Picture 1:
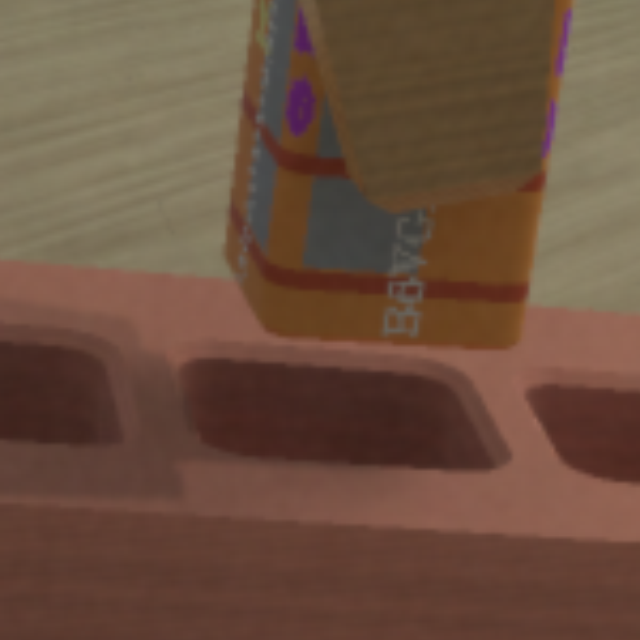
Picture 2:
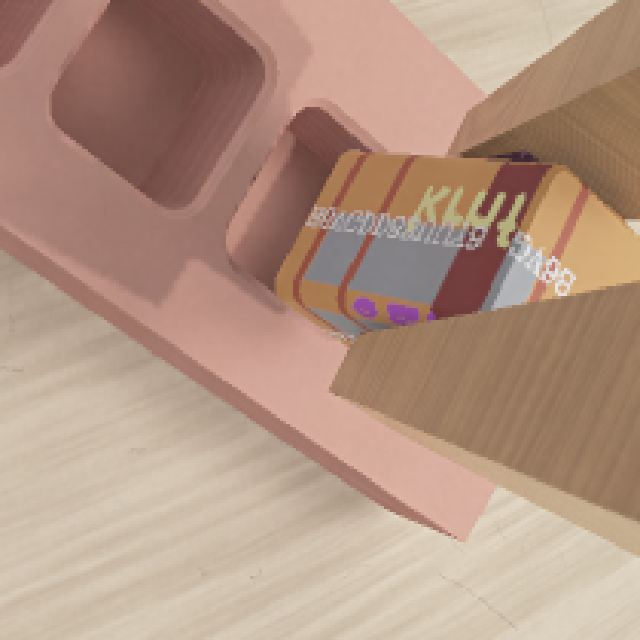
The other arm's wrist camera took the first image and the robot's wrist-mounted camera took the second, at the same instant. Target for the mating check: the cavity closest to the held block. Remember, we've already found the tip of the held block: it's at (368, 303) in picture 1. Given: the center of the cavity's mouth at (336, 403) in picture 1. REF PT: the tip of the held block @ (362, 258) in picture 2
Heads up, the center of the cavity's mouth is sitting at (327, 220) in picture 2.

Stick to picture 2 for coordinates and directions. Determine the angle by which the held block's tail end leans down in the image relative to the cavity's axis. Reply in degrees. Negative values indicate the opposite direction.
-1

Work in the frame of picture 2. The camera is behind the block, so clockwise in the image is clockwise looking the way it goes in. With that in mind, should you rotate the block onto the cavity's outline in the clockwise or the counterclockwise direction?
Rotate it in the clockwise direction.

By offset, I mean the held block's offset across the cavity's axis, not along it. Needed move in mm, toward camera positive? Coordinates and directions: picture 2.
-1 mm

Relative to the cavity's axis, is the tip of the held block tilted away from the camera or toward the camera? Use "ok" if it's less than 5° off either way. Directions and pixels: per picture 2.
ok

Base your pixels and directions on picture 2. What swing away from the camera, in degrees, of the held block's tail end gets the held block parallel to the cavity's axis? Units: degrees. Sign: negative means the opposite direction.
0

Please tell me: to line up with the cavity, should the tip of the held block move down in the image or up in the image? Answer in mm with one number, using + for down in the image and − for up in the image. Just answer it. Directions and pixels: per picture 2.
-4

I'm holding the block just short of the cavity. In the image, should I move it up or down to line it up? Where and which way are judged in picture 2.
up
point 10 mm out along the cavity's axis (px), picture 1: (354, 282)
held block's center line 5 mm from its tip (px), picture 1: (377, 240)
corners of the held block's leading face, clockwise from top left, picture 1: (227, 257), (459, 273), (516, 351), (268, 337)
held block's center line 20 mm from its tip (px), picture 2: (476, 277)
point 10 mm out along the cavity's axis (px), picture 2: (377, 228)
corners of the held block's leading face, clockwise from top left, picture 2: (345, 150), (444, 231), (377, 363), (271, 288)
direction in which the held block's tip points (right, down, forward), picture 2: [-0.52, -0.09, 0.85]
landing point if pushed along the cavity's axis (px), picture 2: (314, 249)
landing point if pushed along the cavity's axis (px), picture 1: (350, 423)

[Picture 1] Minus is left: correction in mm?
-1 mm

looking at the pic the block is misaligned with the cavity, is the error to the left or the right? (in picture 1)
to the right

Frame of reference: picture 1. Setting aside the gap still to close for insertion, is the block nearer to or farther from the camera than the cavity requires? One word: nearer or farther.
nearer

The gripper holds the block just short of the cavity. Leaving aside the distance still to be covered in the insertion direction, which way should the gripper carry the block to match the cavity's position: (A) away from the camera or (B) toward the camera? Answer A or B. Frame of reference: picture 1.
A
